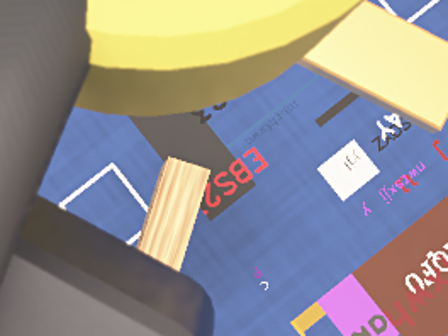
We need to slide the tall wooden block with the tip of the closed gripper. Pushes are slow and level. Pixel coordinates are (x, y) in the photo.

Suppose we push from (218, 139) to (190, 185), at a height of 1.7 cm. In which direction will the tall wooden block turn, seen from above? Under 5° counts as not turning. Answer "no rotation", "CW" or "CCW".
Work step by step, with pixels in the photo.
In the photo, it goes mostly down.
The center of mass is at (164, 230).
The push's line passes through the center of mass.
Pushing down, through the center of mass, slides it with almost no turn.
Answer: no rotation
